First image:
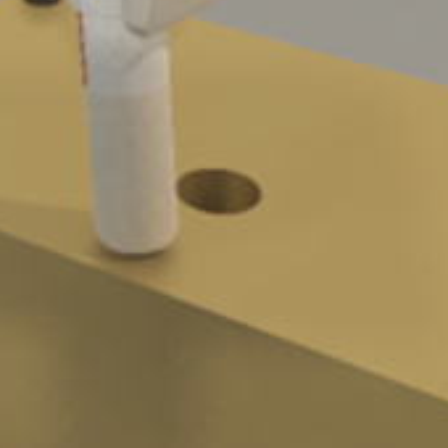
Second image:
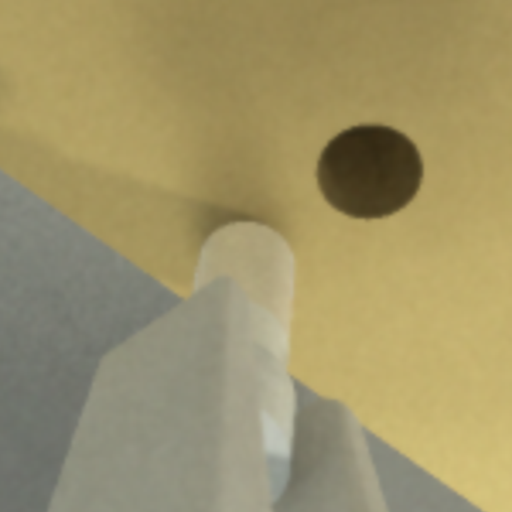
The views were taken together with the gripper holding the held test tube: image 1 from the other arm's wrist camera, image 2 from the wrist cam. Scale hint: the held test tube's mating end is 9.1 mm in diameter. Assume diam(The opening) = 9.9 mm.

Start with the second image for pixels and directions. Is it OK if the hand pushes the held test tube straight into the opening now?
Not yet. Tilt the held test tube's rear end 4° to the right and 8° away from the viewer, pivoting on its tip. Shift the held test tube 12.3 mm to the right and 7.8 mm toward the viewer. Then push it straight in.
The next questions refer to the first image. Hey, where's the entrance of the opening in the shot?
(217, 191)
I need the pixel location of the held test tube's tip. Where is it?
(136, 235)
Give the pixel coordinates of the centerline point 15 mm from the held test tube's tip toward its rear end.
(128, 119)
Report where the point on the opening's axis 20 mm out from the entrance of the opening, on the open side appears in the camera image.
(230, 47)
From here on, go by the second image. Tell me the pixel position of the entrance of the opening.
(369, 172)
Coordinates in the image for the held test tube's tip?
(246, 263)
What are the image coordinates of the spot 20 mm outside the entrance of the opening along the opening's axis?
(388, 276)
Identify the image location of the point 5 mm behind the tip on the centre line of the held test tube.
(244, 283)
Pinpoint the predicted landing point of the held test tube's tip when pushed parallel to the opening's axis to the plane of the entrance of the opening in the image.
(246, 259)
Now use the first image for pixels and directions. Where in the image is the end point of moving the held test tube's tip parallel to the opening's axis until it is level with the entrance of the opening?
(136, 240)
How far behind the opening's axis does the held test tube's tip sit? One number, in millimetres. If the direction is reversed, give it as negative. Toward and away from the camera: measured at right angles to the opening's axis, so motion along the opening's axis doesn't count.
-11.8
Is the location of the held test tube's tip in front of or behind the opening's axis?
in front
